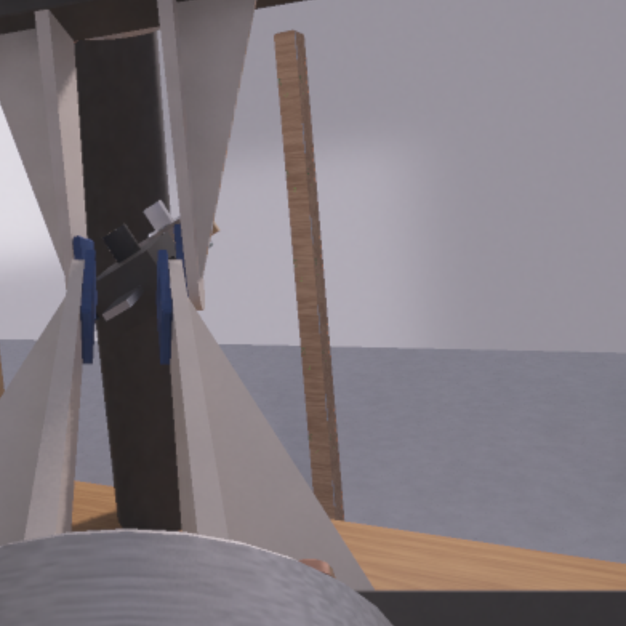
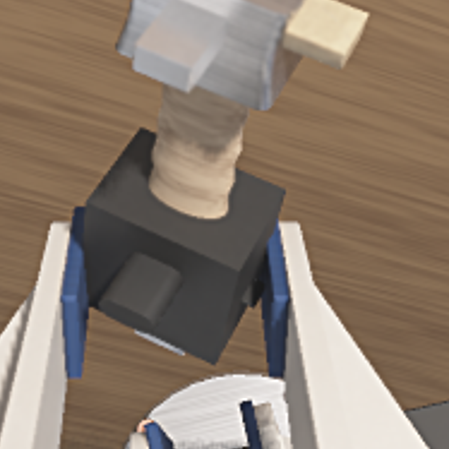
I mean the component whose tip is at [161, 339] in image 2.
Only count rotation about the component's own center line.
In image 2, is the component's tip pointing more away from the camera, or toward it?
Away
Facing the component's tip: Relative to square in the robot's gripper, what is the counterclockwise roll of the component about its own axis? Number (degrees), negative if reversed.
+26
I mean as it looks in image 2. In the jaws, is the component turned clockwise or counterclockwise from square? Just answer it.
Clockwise
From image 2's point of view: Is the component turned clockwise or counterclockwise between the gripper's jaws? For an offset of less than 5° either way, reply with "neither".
Clockwise
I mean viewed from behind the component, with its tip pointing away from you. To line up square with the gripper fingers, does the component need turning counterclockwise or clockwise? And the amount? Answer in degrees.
Counterclockwise, 26°
